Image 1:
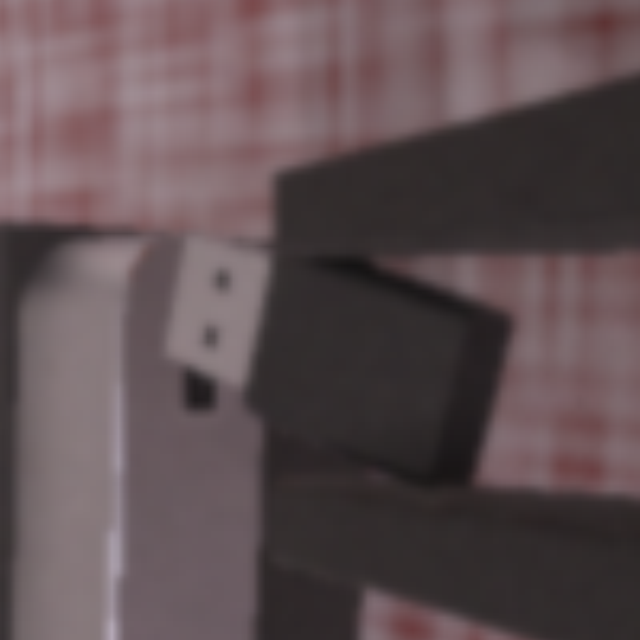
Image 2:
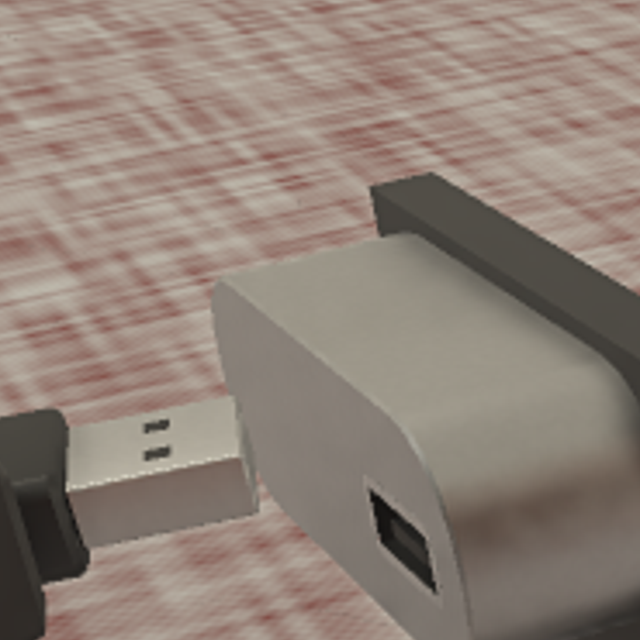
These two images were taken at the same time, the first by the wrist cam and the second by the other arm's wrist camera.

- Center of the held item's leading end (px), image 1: (190, 294)
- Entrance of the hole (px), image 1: (200, 352)
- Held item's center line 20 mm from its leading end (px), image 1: (349, 353)
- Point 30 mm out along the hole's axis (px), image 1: (424, 355)
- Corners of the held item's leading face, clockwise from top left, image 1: (186, 230), (219, 233), (194, 355), (161, 355)
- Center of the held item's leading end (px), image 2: (248, 452)
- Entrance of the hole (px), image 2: (402, 540)
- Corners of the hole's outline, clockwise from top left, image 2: (367, 484), (426, 536), (438, 597), (380, 543)
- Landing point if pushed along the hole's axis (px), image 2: (397, 413)
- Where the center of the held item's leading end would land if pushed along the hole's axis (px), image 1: (115, 296)
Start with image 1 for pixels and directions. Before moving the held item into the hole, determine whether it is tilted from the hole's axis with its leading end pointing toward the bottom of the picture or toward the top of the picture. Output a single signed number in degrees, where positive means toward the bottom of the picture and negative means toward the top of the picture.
-16
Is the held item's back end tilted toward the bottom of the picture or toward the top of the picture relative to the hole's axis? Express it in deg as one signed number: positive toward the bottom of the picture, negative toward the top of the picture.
16
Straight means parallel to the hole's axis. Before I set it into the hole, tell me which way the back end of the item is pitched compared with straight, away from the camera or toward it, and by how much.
Away from the camera by 2°
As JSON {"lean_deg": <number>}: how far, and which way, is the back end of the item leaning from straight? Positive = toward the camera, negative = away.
{"lean_deg": -2}
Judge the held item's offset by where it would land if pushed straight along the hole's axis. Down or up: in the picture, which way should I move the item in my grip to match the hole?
down
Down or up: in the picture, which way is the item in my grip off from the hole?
up
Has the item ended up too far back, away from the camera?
No
